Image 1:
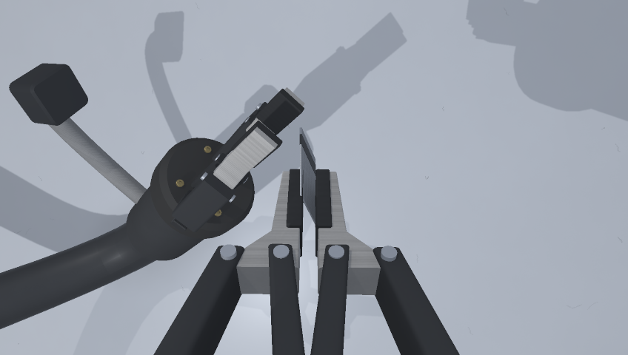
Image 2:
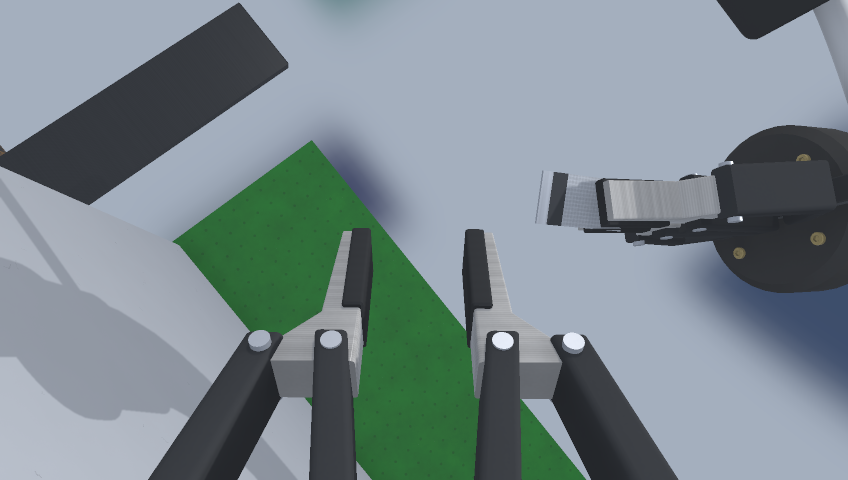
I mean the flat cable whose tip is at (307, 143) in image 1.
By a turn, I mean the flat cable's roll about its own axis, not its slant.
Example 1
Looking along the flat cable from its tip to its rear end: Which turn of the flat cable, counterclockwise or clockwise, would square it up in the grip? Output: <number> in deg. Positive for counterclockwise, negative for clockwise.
19
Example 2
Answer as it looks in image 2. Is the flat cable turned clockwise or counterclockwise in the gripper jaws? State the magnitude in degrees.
clockwise, 19 degrees
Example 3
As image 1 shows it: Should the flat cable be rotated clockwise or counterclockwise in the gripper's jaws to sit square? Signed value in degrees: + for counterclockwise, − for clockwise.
-19
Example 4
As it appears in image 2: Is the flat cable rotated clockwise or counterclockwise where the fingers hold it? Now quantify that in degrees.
clockwise, 19 degrees
